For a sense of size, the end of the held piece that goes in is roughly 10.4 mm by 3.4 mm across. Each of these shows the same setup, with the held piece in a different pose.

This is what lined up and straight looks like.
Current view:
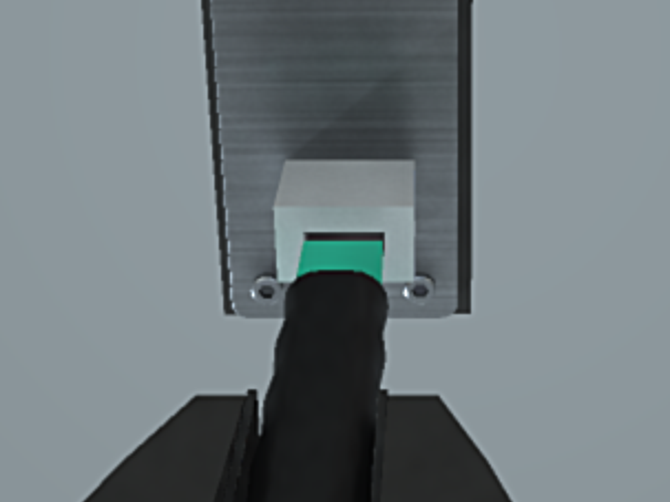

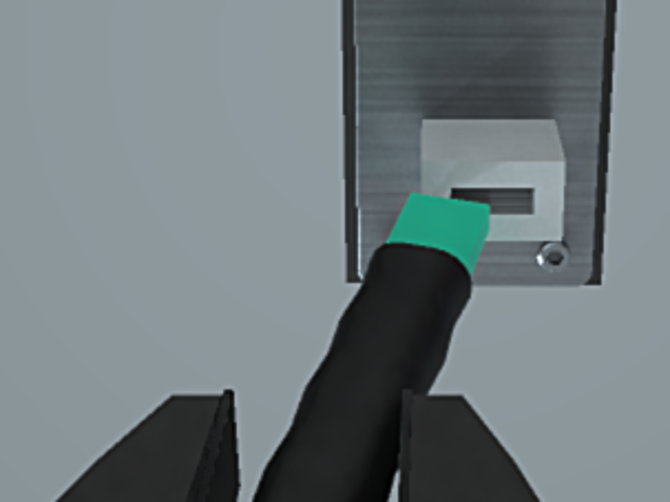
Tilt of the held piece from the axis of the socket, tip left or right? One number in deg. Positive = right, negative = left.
18
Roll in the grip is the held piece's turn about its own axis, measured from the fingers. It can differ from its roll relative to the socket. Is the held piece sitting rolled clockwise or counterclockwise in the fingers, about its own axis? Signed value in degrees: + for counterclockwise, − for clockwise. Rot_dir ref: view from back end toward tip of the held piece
2
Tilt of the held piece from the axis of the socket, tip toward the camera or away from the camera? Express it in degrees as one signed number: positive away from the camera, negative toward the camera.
-13

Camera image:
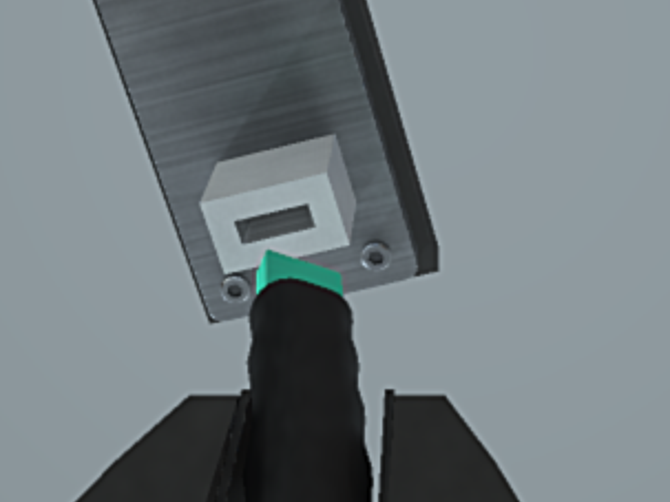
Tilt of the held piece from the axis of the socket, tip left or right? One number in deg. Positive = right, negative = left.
-7
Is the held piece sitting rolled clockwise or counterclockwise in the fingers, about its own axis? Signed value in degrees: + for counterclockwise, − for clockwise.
-23
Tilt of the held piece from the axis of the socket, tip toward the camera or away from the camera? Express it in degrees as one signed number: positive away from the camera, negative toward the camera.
4
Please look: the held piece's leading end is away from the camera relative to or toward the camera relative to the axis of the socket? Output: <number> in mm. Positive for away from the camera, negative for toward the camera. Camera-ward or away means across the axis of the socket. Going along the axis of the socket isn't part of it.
0.9

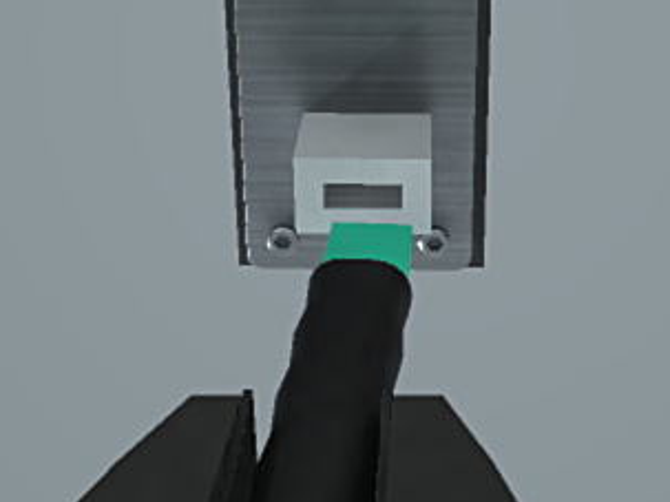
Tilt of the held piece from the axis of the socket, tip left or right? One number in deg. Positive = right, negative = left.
4
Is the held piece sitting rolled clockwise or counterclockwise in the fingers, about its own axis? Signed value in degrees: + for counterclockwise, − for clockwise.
0
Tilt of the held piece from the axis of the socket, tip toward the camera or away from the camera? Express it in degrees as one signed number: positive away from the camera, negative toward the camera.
-3
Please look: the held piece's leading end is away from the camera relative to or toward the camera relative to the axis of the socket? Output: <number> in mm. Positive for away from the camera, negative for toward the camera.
2.0

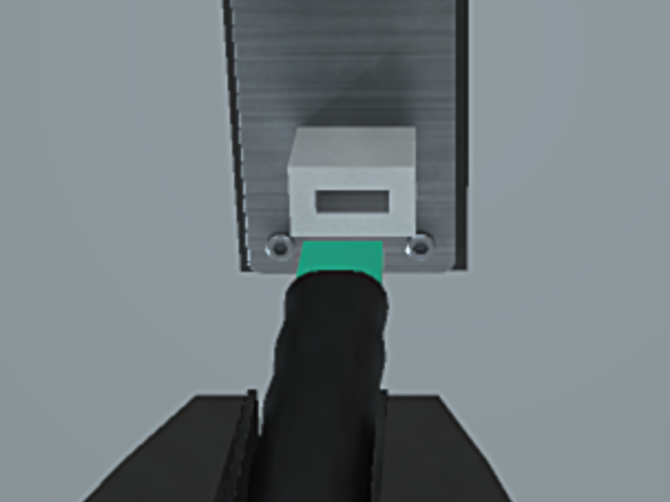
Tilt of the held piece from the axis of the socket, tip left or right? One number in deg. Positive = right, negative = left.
0
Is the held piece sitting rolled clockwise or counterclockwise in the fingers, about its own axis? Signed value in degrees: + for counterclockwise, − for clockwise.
0
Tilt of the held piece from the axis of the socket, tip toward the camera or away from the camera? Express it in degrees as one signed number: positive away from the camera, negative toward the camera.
0
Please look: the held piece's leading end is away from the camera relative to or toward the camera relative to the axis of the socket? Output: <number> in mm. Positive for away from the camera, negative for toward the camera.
-2.4

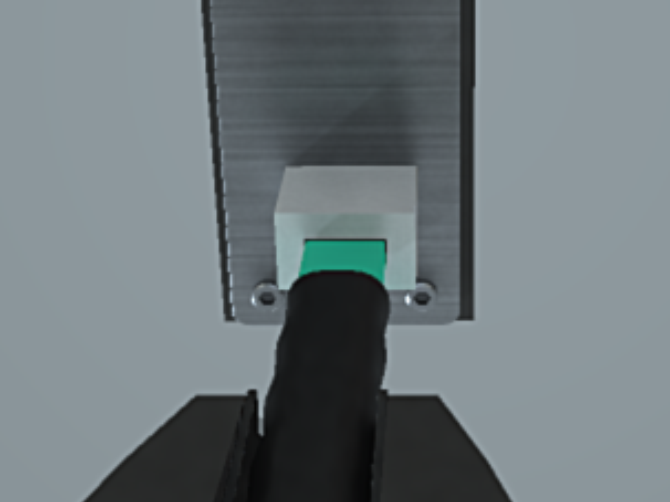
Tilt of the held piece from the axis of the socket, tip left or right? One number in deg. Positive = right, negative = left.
0
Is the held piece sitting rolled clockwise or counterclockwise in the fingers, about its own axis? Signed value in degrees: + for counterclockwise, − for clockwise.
0
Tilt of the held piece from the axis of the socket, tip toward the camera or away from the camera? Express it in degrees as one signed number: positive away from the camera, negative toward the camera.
0
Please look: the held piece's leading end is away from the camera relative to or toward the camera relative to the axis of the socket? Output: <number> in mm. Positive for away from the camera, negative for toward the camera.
0.0

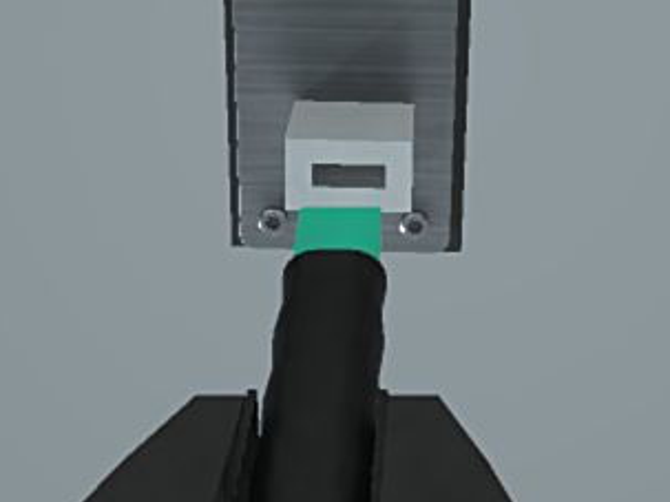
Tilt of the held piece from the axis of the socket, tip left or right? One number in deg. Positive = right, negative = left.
-1
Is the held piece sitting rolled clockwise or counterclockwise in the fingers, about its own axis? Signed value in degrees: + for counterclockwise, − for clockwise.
0
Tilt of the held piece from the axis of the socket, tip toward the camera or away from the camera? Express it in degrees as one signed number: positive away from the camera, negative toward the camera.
-8
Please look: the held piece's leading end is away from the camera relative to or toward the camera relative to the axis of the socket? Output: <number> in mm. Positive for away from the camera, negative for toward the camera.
-3.3
